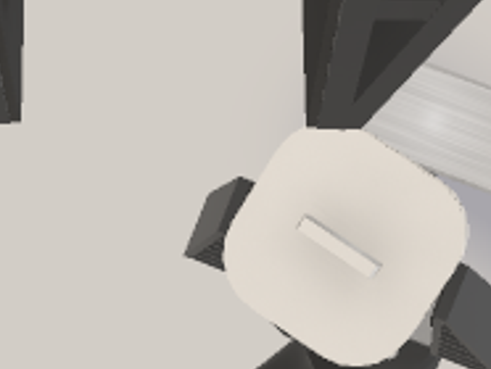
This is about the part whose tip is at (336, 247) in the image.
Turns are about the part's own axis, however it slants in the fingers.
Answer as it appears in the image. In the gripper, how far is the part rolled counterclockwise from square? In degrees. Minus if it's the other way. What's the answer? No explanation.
-12.5
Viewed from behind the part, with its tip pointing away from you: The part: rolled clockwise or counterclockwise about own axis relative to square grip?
counterclockwise
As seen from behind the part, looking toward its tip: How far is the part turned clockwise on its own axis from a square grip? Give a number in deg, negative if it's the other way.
-12.5
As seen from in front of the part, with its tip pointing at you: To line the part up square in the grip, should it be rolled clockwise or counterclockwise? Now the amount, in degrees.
counterclockwise, 12.5 degrees
